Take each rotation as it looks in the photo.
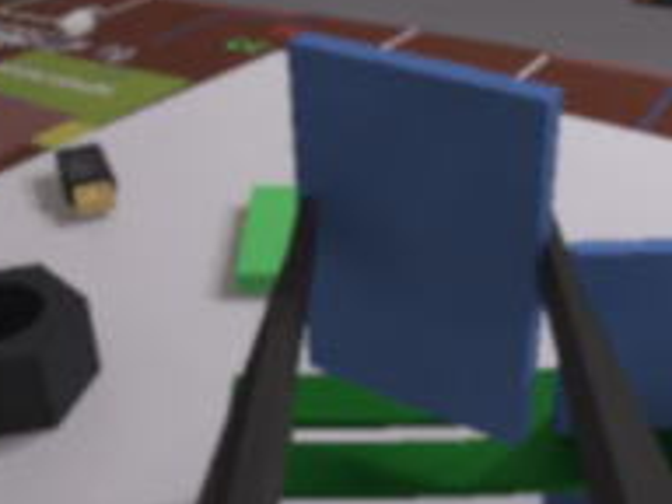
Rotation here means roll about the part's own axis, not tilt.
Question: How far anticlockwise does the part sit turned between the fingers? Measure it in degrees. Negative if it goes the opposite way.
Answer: -31
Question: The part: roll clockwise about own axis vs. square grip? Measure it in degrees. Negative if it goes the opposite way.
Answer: 31
